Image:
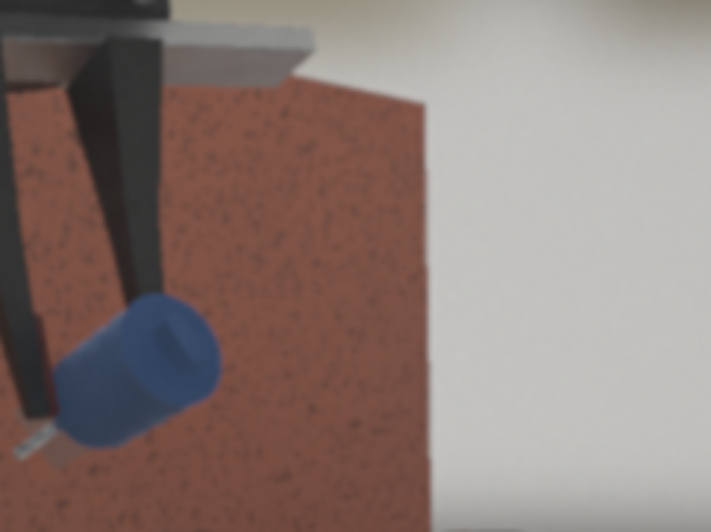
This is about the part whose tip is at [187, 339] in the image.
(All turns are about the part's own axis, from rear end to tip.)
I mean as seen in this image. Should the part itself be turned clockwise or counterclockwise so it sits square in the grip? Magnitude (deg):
27.4° clockwise
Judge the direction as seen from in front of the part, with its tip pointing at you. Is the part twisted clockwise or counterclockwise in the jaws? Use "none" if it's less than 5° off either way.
counterclockwise
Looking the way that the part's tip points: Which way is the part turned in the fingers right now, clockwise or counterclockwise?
clockwise
